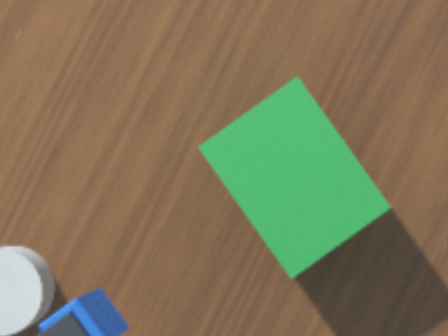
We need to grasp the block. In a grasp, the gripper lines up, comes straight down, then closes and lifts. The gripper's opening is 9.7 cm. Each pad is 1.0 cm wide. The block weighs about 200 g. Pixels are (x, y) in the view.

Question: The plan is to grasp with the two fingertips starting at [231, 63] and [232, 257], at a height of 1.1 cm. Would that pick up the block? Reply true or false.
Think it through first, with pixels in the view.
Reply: Way in: clear.
The fingers overlap it by 4.1 cm from their tips.
They meet a corner or a slope.
That's too steep for friction to hold.
Answer: false
